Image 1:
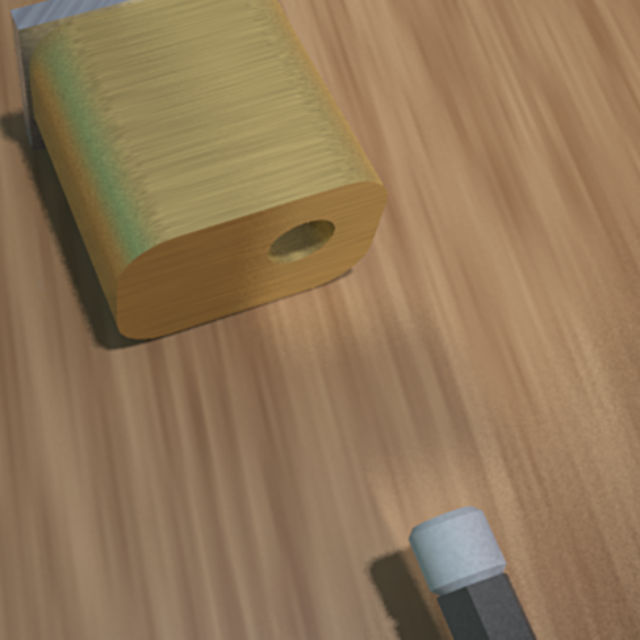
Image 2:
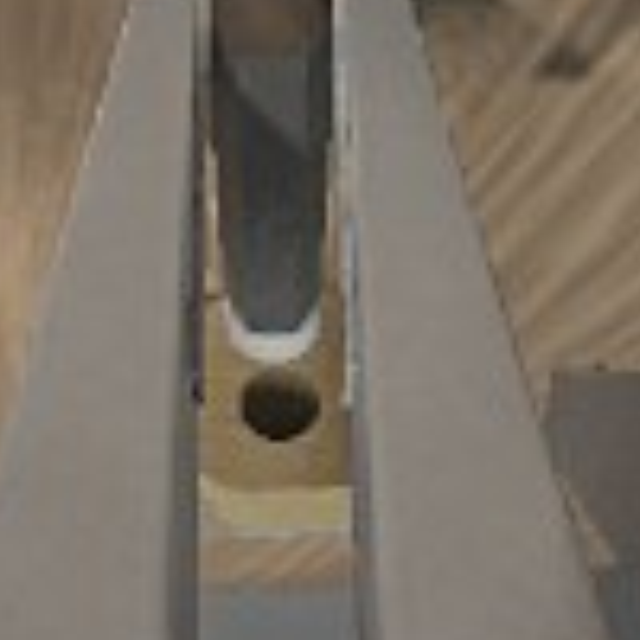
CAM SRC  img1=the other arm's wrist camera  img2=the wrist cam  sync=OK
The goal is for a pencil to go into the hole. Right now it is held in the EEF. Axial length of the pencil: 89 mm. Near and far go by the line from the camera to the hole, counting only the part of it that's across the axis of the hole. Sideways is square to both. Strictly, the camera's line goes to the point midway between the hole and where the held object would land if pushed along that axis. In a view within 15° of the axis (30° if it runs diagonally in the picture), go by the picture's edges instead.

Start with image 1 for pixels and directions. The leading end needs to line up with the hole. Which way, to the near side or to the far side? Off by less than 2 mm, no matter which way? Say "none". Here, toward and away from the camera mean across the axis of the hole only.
none
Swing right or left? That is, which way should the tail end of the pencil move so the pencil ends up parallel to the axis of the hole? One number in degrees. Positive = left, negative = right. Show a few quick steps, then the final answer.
Leading end at (441, 517)
10 mm back along its center line: (475, 594)
If it were straight, that would be at (479, 591)
The difference has a component of 5.0 px left
At about 8.08 px/mm, that's 5.0 / 8.08 = 0.6 mm
Its tail end leans asin(0.6 / 10) = 3° that way, so its leading end points right
So: -3
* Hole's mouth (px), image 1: (301, 241)
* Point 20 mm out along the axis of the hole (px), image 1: (360, 357)
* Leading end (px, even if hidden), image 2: (272, 324)
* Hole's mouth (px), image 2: (279, 404)
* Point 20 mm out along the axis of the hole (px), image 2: (276, 372)
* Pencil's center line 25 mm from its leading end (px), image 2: (271, 233)
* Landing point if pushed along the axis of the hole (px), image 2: (280, 404)
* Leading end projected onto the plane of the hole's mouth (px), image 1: (300, 242)
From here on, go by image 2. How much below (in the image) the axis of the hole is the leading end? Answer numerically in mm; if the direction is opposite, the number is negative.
-0.1
